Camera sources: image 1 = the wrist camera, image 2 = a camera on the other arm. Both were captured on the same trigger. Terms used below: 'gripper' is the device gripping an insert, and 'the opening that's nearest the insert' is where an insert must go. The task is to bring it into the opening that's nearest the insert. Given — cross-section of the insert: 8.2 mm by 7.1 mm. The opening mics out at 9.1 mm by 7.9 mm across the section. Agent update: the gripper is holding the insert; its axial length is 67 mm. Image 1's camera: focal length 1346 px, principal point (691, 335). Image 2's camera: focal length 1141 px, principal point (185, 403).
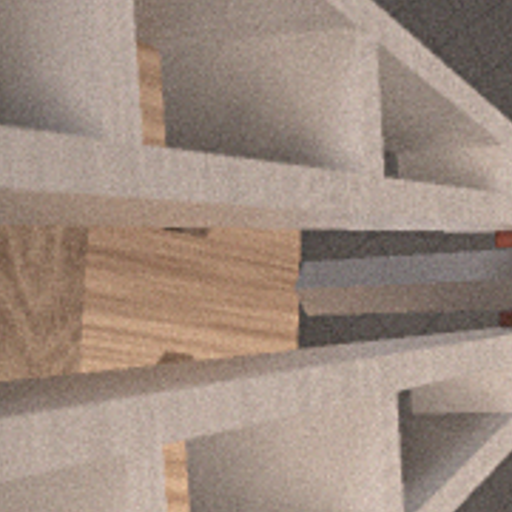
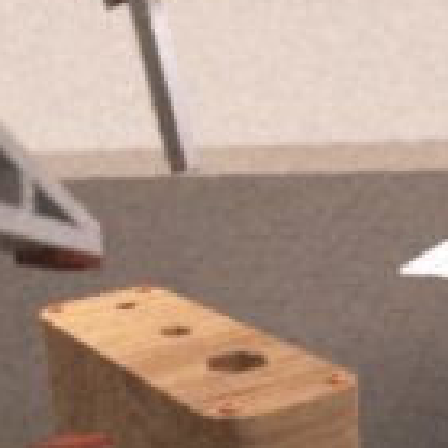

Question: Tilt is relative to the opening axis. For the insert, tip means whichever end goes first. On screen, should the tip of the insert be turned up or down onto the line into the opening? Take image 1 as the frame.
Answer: down
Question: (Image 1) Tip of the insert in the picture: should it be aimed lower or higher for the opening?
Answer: lower
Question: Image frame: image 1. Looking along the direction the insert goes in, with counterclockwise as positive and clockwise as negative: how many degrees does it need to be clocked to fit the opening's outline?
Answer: -13°
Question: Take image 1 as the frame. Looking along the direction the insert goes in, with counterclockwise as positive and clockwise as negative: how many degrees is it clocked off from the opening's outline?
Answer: 13°
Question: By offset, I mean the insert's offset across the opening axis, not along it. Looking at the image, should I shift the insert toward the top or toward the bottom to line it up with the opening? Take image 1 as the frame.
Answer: Shift it toward the bottom of the image.
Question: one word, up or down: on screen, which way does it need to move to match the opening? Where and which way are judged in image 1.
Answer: down
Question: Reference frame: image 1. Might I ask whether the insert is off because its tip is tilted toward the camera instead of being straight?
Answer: Yes
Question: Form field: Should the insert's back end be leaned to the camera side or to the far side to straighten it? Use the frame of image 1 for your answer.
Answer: The back end should be leaned 2° to the camera side.
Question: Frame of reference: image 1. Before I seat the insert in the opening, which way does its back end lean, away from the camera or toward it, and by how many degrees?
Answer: Away from the camera, by 2 degrees.
